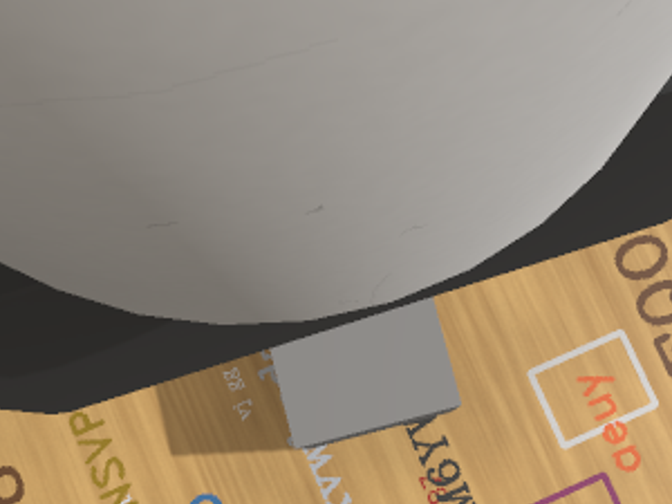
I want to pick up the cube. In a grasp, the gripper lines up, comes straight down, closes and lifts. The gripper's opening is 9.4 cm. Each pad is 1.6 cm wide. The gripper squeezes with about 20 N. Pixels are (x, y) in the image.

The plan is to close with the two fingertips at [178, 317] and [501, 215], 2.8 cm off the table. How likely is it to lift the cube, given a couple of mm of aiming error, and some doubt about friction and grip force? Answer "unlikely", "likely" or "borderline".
likely
